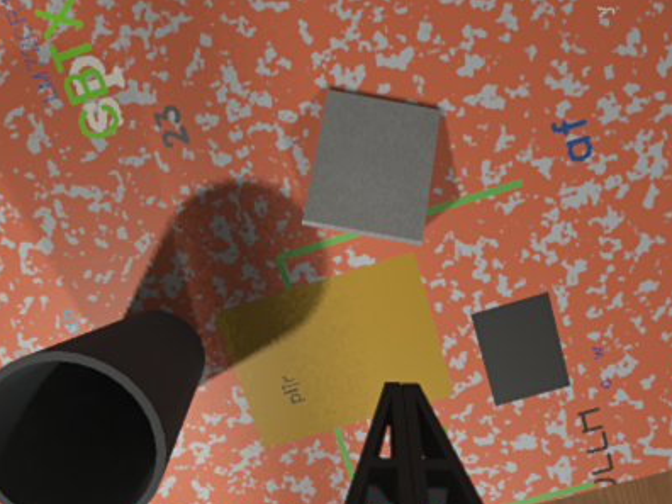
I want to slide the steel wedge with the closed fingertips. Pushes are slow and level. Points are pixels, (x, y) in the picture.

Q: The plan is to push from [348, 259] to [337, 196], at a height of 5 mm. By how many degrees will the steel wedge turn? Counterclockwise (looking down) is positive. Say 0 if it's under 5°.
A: -17
